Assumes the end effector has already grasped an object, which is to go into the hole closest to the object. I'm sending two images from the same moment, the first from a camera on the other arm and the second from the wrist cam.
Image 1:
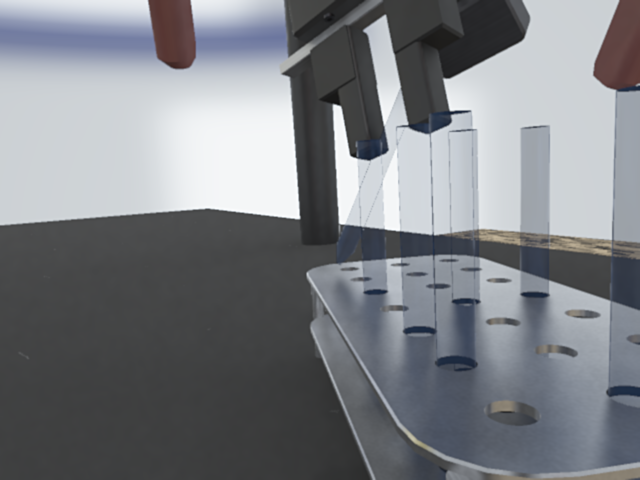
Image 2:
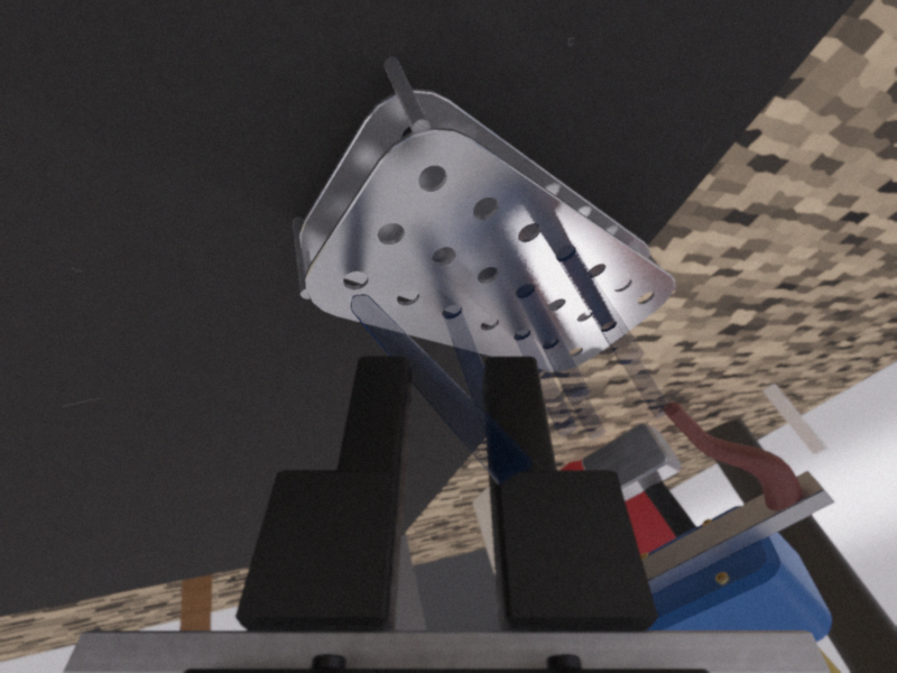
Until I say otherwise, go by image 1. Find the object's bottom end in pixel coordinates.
(338, 264)
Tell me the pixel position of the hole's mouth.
(349, 269)
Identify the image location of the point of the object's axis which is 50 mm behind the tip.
(383, 155)
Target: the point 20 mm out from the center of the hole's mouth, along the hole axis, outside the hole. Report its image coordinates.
(347, 223)
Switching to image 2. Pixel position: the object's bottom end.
(354, 297)
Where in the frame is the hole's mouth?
(355, 280)
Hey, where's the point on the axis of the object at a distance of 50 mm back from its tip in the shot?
(417, 365)
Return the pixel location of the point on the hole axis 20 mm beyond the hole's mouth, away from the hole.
(365, 324)
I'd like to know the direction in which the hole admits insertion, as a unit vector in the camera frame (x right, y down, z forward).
[-0.27, -0.78, 0.57]
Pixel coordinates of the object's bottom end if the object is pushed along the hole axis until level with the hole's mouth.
(353, 291)
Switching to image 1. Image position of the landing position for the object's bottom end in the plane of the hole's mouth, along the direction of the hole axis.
(339, 270)
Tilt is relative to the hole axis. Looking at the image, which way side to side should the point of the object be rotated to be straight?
Right
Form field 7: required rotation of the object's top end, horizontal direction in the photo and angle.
Left, 25°
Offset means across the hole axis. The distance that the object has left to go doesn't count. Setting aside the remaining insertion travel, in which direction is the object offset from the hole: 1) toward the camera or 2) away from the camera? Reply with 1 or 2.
1
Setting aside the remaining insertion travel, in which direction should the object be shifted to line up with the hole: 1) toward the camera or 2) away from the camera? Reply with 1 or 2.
2
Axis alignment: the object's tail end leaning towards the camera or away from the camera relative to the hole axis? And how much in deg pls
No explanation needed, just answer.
away, 6°
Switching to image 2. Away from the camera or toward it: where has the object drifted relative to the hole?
Away from it
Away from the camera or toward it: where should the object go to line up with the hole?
Toward it
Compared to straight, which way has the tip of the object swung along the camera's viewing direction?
Away from the camera
